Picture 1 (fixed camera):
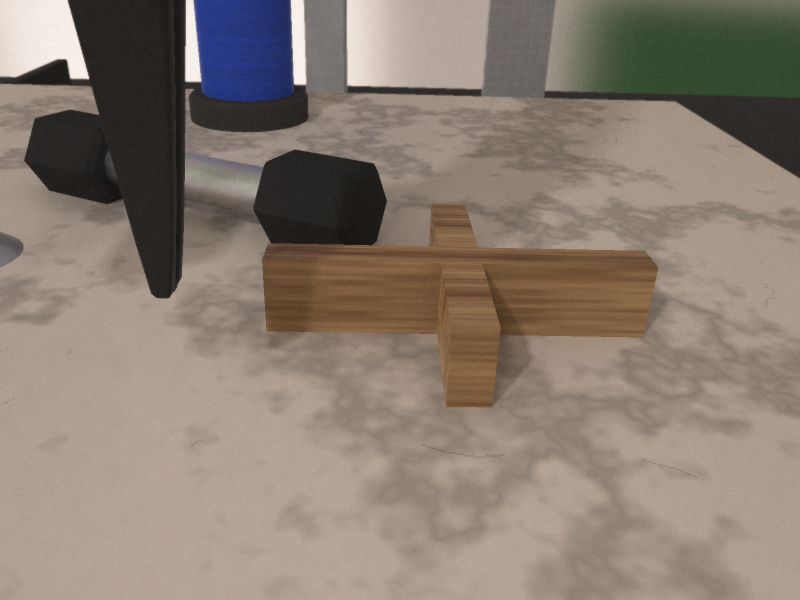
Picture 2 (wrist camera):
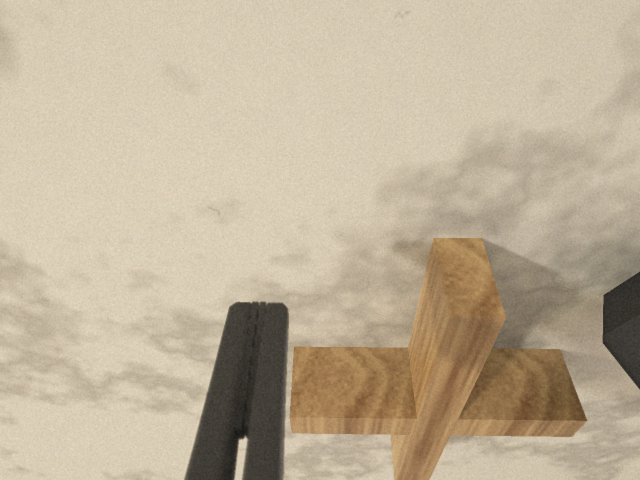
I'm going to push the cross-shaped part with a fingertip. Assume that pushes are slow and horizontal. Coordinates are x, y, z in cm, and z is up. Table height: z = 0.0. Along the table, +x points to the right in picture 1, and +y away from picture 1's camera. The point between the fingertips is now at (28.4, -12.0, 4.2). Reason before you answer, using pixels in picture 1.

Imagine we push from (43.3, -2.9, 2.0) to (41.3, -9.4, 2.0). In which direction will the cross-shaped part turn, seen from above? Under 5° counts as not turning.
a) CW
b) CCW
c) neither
Center of mass: (457, 290)
Path: (588, 247) to (572, 322)
Looking along the push, its line passes 4.5 cm left of the center of mass.
Pushing on the left turns it clockwise.
Answer: a
